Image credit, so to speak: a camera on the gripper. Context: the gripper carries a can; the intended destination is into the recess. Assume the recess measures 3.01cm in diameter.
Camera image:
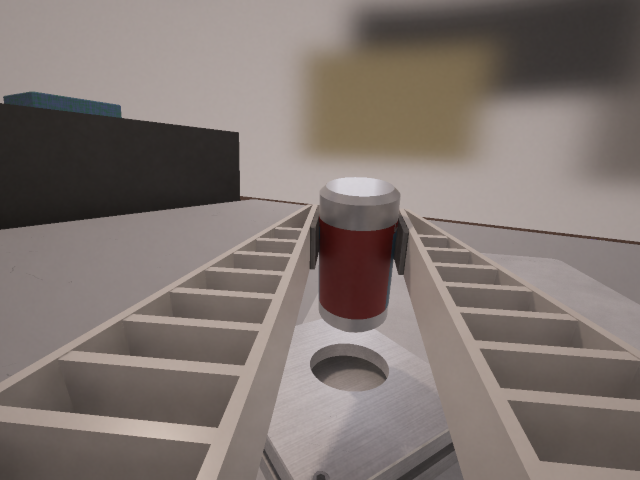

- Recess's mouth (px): [349, 364]
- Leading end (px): [352, 313]
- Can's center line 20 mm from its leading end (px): [355, 265]
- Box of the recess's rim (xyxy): [310, 343, 388, 391]
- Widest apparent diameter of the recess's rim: 80 px
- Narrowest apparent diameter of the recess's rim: 47 px
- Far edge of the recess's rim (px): [350, 343]
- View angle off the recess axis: 56°
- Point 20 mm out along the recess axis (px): [352, 316]
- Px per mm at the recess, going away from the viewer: 1.6
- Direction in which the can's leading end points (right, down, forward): [-0.01, 0.91, 0.42]
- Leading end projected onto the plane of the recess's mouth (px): [349, 367]
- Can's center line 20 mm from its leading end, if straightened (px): [355, 260]
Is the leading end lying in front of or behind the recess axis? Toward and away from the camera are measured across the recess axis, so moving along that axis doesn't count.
In front
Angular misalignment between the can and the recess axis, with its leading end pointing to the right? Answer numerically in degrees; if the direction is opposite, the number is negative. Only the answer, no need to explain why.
0
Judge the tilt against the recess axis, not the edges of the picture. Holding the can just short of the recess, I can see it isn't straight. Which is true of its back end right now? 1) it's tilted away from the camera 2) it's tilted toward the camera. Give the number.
2
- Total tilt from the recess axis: 12°
